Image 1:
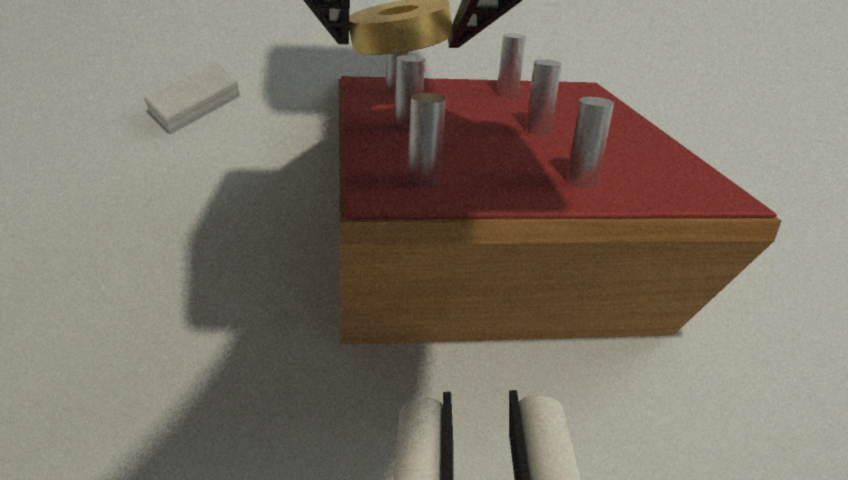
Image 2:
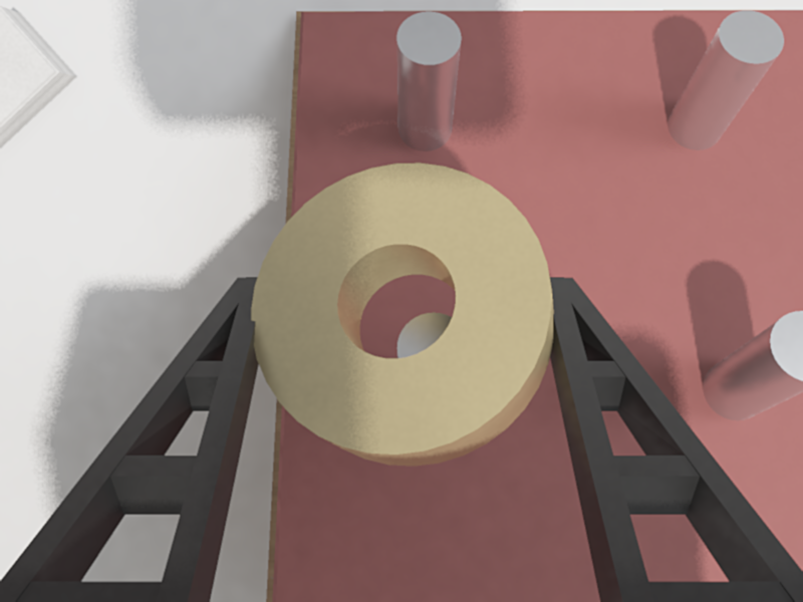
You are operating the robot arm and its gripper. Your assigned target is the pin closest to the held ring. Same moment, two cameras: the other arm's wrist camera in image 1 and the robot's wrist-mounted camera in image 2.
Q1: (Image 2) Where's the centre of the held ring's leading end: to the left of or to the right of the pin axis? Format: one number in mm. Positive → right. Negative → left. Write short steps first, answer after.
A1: Leading end at (412, 325), pin at (434, 347)
Gap along the axis ≈ 6.2 mm
Pushed straight on, it lands at (412, 339)
Its miss has a component of 22.6 px left
Scale that way ≈ 6.99 px/mm
Offset = 22.6 / 6.99 = 3.2 mm
So: -3.2
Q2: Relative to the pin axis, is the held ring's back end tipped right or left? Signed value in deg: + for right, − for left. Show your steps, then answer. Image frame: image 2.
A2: Leading end at (412, 325)
10 mm back along its center line: (397, 302)
If it were straight, that would be at (413, 301)
The difference has a component of 16.1 px left
At about 8.04 px/mm, that's 16.1 / 8.04 = 2.0 mm
Its back end leans asin(2.0 / 10) = 12° that way, so its leading end points right
So: -12
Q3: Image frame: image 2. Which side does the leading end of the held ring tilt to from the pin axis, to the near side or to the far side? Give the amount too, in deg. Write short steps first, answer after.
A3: Leading end at (412, 325)
10 mm back along its center line: (397, 302)
If it were straight, that would be at (413, 301)
The difference has a component of 2.1 px to the near side
At about 7.58 px/mm, that's 2.1 / 7.58 = 0.3 mm
Its back end leans asin(0.3 / 10) = 2° that way, so its leading end points to the far side
So: Far side, 2 degrees
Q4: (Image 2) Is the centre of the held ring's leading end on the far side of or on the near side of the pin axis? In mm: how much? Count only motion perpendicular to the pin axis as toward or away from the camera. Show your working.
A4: Image 2: leading end at (412, 325), pin at (434, 347)
Image 1: leading end at (402, 40), pin at (410, 58)
Let g be the gap along the axis, d the offset away from image 2's camera, and s the offset to the right in image 2
s ≈ -3.2 mm
In image 2 it looks 2.6 mm out along the axis: 0.28 g + 0.96 d + 0.05 s = 2.6
In image 1 it looks 6.3 mm out along the axis: 0.98 g + 0.21 d + 0.01 s = 6.3
Solving: g = 6.2 mm, d = 1.1 mm
So: Far side, 1.1 mm
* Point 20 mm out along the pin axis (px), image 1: (413, 2)
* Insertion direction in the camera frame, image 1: [-0.05, 0.88, 0.47]
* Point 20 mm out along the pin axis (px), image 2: (440, 300)
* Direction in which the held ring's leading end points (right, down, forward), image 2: [0.20, 0.32, 0.93]
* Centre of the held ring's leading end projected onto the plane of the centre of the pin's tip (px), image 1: (402, 57)
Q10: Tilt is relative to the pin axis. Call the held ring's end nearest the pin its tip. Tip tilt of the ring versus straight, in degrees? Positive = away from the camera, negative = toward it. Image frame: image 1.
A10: +2°
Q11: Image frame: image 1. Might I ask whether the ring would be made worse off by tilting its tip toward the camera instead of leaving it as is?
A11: No
